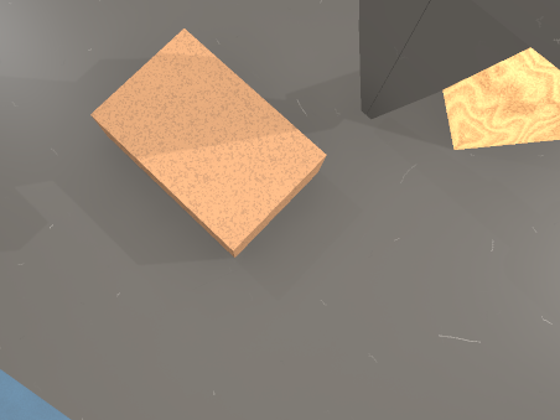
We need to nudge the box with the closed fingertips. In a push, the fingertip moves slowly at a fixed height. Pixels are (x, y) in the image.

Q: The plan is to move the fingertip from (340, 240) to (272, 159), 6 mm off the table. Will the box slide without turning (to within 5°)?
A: No.
